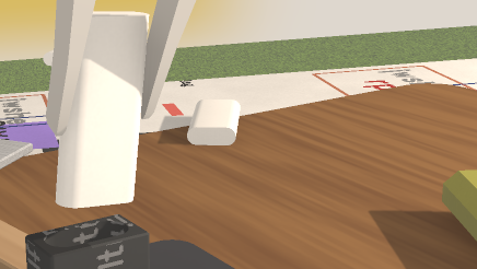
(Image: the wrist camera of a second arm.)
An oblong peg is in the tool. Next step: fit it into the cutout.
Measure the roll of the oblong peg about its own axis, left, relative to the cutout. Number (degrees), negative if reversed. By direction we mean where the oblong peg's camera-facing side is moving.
-1
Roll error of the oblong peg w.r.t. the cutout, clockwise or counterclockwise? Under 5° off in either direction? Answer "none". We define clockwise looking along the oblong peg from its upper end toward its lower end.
none
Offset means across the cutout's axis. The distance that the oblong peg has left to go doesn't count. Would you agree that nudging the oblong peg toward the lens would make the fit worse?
Yes
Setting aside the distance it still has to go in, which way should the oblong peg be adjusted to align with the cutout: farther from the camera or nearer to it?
Farther
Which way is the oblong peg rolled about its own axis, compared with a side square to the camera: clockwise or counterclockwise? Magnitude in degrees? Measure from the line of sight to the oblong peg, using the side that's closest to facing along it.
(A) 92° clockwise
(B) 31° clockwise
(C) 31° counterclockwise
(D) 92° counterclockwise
C
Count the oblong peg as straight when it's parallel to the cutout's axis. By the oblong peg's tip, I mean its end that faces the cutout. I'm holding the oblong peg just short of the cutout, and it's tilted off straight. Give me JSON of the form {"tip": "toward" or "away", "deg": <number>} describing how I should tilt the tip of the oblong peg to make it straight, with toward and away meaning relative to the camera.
{"tip": "away", "deg": 3}
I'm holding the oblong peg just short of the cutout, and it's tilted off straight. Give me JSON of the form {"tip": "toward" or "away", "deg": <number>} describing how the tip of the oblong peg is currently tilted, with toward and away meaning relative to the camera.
{"tip": "toward", "deg": 3}
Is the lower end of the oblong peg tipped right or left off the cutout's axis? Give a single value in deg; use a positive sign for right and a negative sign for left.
-6
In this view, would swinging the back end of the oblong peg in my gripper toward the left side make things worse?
No
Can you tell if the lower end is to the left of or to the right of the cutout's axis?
right
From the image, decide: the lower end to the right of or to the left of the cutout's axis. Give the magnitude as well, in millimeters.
right, 1.9 mm
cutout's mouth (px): (86, 233)
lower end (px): (94, 200)
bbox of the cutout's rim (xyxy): [44, 221, 128, 246]
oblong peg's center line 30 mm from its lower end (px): (105, 52)
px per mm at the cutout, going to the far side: 1.9
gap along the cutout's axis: 7.8 mm
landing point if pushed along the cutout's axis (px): (95, 236)
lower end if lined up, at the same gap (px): (85, 198)
